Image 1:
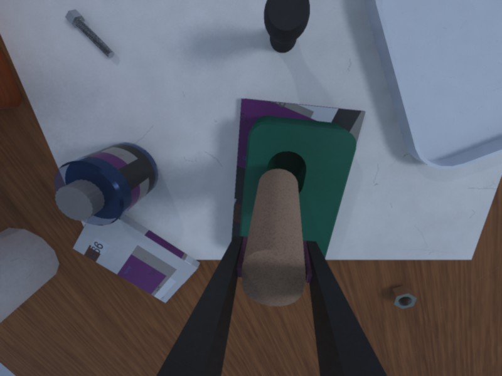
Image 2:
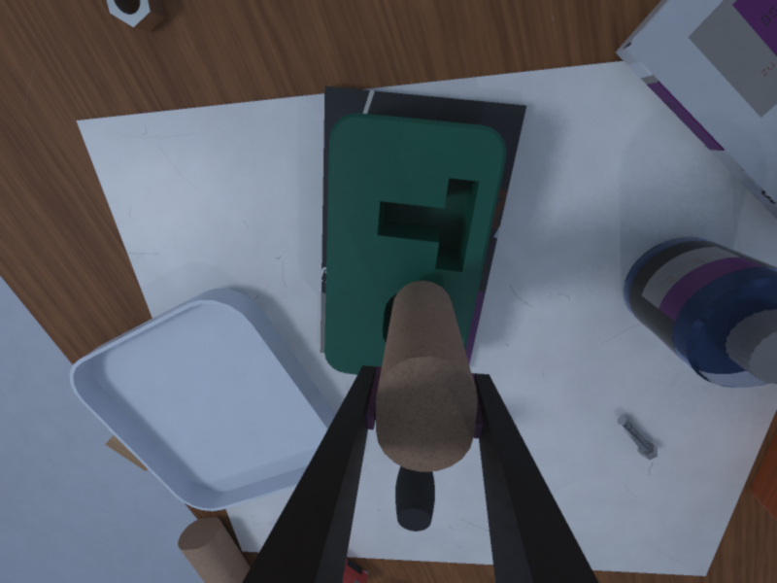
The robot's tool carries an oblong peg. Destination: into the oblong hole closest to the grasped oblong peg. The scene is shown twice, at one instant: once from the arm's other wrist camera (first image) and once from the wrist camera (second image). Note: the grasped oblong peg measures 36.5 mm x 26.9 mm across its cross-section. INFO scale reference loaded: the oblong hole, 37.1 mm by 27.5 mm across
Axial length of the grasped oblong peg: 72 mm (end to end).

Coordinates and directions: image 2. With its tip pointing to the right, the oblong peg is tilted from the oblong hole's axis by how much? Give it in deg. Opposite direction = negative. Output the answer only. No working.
-1

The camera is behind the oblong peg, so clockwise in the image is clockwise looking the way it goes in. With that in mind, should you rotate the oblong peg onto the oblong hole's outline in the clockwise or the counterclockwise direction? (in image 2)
Rotate it in the clockwise direction.

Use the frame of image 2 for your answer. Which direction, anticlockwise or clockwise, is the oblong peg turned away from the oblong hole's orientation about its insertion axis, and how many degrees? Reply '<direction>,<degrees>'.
anticlockwise,5

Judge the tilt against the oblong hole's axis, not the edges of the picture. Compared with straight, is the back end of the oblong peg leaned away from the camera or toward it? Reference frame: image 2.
Toward the camera

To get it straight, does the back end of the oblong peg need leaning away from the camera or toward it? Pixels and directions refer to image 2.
Away from the camera

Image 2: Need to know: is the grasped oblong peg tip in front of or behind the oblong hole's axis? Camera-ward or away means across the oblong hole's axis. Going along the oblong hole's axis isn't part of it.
in front

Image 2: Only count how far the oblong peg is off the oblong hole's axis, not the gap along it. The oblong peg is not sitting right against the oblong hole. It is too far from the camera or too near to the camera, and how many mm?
Too near to the camera, by 9 mm.
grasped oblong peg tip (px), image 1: [277, 192]
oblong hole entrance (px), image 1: [285, 176]
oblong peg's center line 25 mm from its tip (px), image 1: [276, 214]
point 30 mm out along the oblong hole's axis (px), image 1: [287, 194]
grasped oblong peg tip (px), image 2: [421, 319]
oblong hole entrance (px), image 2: [410, 324]
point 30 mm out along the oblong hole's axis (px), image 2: [407, 359]
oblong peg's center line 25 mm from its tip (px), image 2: [422, 342]
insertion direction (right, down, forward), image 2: [0.10, -0.40, 0.91]
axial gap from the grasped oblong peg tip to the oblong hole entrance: 10 mm
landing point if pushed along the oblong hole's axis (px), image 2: [422, 309]
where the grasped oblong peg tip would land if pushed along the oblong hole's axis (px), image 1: [277, 186]
